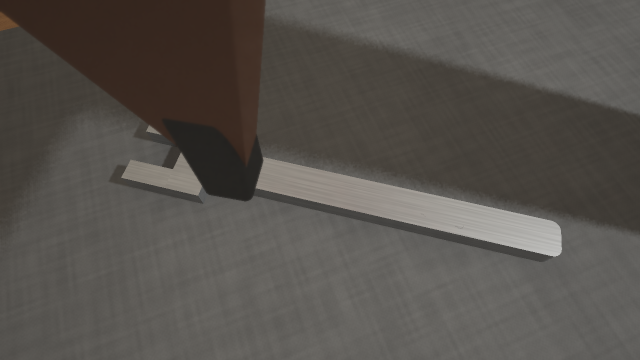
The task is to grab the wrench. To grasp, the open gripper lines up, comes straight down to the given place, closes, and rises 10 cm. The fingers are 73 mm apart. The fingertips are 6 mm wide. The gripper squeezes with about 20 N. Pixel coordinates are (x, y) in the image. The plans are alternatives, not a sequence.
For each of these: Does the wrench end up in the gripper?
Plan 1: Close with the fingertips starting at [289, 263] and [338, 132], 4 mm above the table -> Yes
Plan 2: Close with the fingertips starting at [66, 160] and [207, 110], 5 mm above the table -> No
